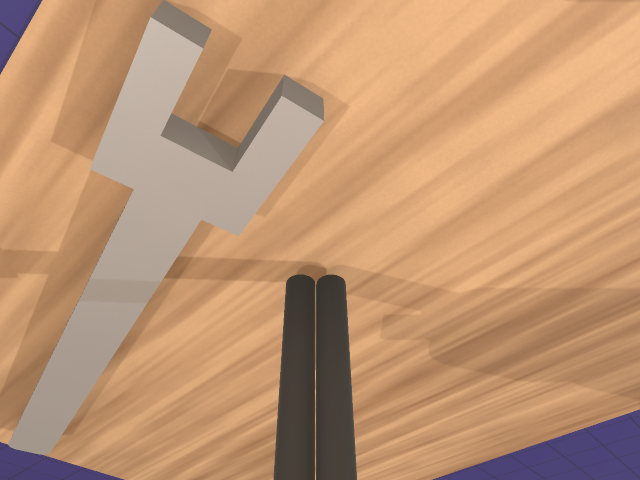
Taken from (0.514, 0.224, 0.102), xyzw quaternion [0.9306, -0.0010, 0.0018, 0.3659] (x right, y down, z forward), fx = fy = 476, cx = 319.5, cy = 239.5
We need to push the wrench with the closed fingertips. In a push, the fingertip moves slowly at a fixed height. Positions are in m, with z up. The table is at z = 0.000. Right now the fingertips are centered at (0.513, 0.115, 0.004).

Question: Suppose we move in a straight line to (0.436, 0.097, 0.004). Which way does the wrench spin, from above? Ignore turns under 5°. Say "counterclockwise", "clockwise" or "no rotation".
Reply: no rotation

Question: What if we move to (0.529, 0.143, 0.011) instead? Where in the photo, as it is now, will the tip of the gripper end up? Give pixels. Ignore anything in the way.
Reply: (379, 230)
